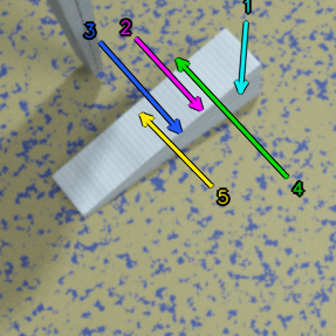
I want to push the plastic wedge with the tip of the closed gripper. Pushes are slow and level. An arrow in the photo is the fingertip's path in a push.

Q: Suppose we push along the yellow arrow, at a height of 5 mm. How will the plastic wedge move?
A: It slides, and turns clockwise by about 40° (seen from above).
